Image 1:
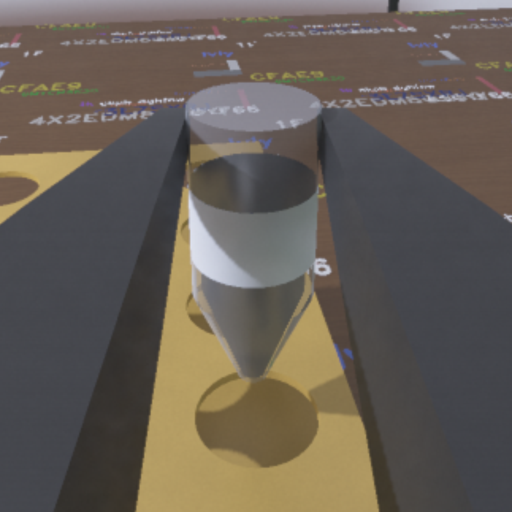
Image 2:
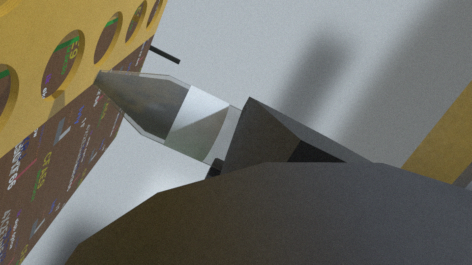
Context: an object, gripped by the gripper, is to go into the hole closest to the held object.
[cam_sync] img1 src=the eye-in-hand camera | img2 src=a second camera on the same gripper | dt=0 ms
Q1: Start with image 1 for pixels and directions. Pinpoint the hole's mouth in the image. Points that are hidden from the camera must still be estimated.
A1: (256, 414)
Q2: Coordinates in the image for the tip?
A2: (252, 372)
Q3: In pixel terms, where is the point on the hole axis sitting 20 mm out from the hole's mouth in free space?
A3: (257, 346)
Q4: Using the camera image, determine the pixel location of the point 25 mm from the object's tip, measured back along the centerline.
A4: (253, 281)
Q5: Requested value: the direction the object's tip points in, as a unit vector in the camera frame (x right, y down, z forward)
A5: [0.00, 0.93, 0.37]
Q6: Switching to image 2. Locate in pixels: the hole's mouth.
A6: (64, 66)
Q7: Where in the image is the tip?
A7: (97, 77)
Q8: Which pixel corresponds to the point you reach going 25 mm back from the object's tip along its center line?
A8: (158, 106)
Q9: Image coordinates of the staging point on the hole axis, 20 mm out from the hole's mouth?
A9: (116, 90)
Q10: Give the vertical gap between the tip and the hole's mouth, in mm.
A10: 11.8
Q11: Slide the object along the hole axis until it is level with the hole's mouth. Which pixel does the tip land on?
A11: (66, 63)
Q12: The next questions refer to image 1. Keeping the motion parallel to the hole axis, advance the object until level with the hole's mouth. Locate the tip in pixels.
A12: (252, 411)
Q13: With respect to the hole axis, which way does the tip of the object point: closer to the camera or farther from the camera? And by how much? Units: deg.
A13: 0.0°
